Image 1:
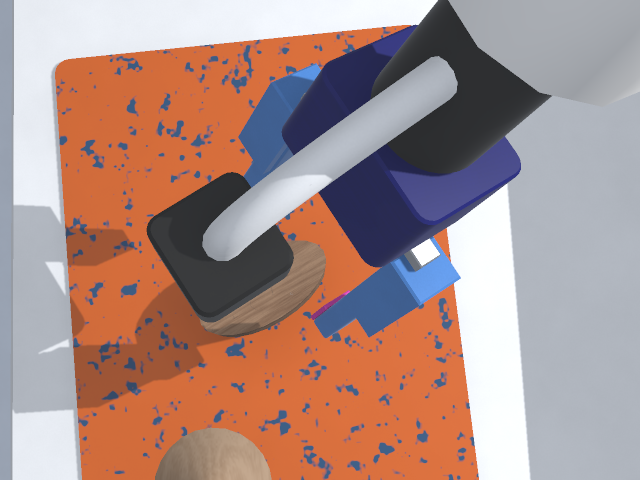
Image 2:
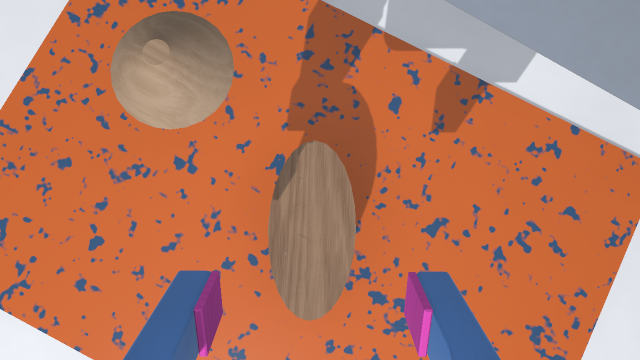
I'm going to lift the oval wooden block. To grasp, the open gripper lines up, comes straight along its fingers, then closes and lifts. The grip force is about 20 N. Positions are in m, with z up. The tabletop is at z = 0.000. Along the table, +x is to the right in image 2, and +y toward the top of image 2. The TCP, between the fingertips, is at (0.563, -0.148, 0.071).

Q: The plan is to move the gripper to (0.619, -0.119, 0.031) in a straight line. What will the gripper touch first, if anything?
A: The oval wooden block
